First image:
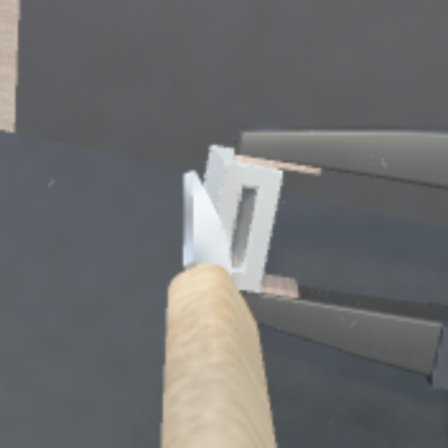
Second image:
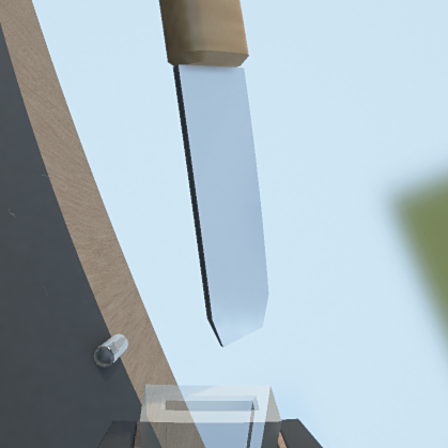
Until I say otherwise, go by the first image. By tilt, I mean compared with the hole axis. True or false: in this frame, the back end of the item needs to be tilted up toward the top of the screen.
True
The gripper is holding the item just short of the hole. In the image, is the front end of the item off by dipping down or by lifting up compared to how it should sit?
up
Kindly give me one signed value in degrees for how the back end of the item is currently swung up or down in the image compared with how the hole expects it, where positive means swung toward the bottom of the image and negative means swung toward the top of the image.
+8°
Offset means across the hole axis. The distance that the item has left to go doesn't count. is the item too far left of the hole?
yes
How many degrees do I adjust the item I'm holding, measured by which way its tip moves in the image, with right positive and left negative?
-4°
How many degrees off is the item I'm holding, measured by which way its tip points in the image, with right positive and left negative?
4°
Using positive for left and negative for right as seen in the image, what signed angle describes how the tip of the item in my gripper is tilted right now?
-4°
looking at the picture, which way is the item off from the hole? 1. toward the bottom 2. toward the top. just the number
2
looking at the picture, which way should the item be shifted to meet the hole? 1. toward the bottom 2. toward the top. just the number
1
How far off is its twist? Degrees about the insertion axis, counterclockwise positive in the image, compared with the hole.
+37
